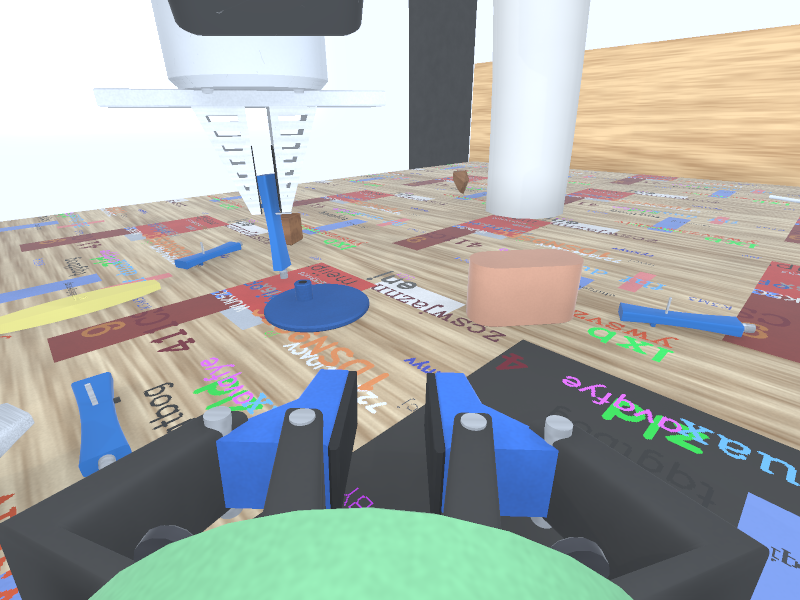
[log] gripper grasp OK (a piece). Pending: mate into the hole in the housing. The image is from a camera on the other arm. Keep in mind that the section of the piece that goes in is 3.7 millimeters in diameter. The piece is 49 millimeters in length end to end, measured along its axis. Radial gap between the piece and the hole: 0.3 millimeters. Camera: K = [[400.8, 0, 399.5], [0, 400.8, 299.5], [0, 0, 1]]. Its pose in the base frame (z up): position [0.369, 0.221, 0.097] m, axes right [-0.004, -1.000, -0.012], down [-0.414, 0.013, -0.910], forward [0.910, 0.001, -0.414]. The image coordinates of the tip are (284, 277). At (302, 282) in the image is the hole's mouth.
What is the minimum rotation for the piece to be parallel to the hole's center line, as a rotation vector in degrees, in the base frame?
[3, -3, 0]
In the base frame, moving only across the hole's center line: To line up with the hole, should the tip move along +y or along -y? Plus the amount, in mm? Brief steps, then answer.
Move right ≈ 8.4 mm, along [0.27, -0.96, 0.00]
Move to the far side ≈ -3.4 mm, along [0.96, 0.27, 0.00]
y: 8.4 × -0.96 + -3.4 × 0.27 = -9.0 mm
Answer: 9.0 mm -y
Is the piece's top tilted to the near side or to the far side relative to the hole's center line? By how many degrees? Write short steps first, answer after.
If it were straight, the piece would be seen about 70° from end-on
It's seen about 73° from end-on
Its top leans 73 - 70 = 3° to the far side, so its tip points to the near side
Answer: 3° to the far side
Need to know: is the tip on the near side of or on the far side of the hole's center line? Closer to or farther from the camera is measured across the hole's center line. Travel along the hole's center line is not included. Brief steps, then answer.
Tip at (284, 277), hole at (302, 282)
Gap along the axis ≈ 2.0 mm
Pushed straight in, it lands at (285, 281)
Its miss has a component of 2.5 px to the far side
Scale that way ≈ 0.72 px/mm
Offset = 2.5 / 0.72 = 3.5 mm
Answer: Far side
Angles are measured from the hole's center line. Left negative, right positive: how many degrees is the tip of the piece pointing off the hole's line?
2°
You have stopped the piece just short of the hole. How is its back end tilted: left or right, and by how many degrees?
Left, 2°
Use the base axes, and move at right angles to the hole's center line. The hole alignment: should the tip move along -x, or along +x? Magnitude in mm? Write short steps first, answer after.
Move right ≈ 8.4 mm, along [0.27, -0.96, 0.00]
Move to the far side ≈ -3.4 mm, along [0.96, 0.27, 0.00]
x: 8.4 × 0.27 + -3.4 × 0.96 = -1.0 mm
Answer: 1.0 mm -x
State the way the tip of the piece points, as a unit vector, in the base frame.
[-0.05, -0.06, -1.00]
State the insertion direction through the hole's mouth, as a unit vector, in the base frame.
[0.00, 0.00, -1.00]
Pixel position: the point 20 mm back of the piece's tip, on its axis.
(277, 238)
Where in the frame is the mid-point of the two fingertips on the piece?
(271, 211)
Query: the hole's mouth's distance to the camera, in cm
20.5 cm
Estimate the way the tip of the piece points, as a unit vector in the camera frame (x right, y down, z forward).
[0.07, 0.93, 0.37]
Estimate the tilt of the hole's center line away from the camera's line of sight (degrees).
69
